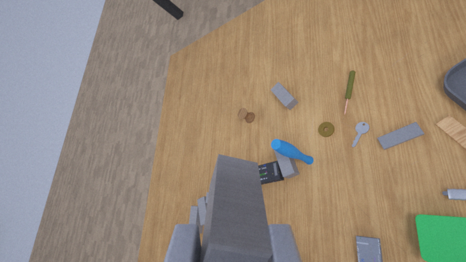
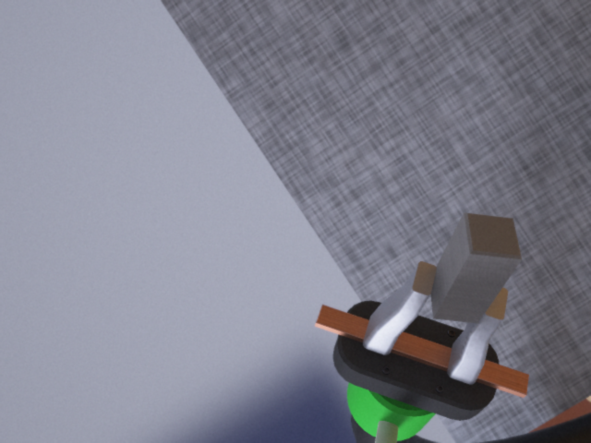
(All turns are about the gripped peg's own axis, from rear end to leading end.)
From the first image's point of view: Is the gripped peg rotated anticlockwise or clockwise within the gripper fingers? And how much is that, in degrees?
Clockwise, 14.8°
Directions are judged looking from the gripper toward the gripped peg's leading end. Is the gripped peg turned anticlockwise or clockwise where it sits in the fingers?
Clockwise
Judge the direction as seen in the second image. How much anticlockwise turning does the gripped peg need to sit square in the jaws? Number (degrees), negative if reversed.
-14.8
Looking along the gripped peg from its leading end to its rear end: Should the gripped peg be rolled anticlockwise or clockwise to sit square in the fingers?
Clockwise
